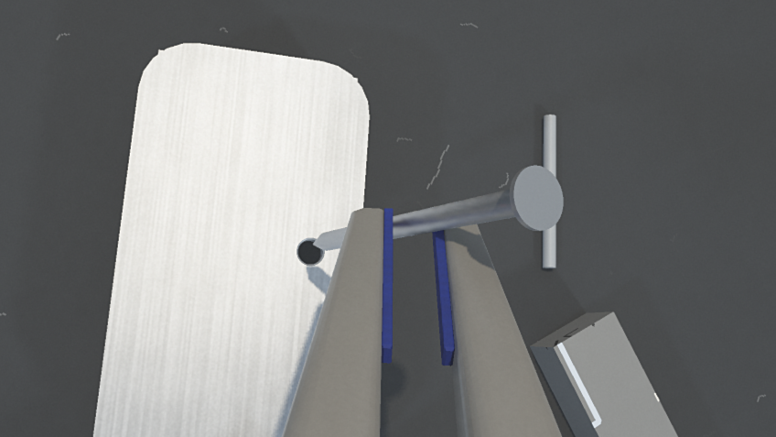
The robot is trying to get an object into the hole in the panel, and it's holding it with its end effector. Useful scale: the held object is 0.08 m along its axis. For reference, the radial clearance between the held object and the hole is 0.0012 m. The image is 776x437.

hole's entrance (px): (310, 251)
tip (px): (314, 243)
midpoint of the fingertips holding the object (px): (412, 216)
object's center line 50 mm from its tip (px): (427, 220)
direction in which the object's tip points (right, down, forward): [-0.50, 0.13, 0.86]
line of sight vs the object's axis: 26°
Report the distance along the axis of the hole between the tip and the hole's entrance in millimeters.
Unclear from nearly end-on: roughly 3 to 24 mm. A look from the side would settle it.
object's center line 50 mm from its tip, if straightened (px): (354, 211)
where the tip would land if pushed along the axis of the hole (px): (305, 251)
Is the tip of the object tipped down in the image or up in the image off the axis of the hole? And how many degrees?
up, 1°
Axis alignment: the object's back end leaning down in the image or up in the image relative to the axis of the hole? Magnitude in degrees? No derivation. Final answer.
down, 1°
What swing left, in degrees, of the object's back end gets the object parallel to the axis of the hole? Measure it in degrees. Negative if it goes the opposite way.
17
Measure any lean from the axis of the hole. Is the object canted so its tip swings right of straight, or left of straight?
Left
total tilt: 17°
